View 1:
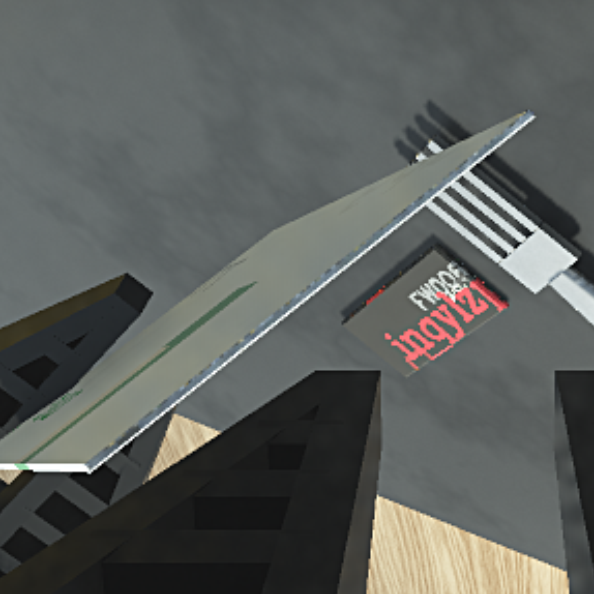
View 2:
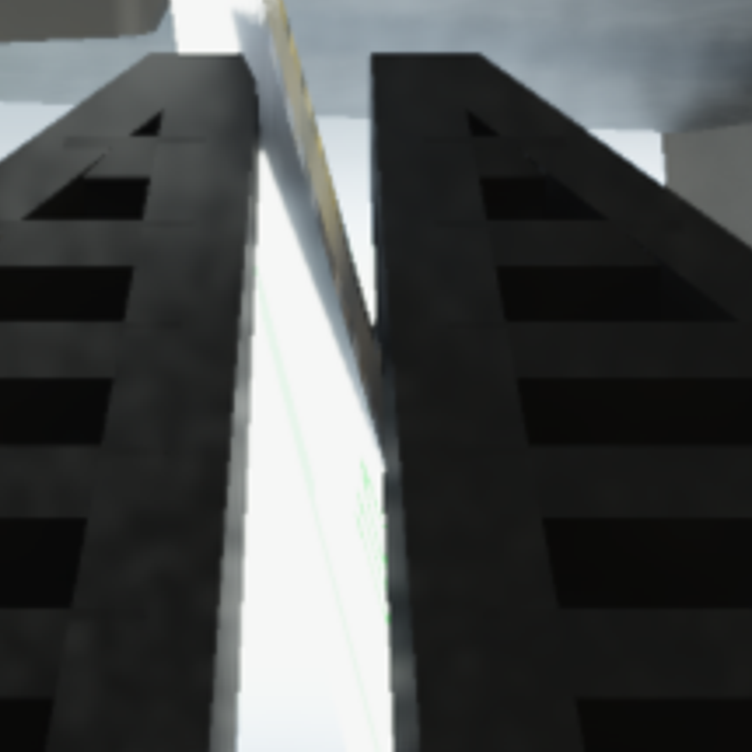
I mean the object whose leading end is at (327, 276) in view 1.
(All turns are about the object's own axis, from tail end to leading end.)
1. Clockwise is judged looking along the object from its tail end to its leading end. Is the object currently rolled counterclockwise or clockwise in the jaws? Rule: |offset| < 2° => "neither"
counterclockwise

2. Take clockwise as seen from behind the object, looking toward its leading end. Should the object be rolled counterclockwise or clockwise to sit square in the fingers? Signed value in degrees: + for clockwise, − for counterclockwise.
15

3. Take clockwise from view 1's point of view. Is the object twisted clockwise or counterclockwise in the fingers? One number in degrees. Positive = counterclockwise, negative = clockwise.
-15

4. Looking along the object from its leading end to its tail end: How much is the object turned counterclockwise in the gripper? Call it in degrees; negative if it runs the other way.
-15
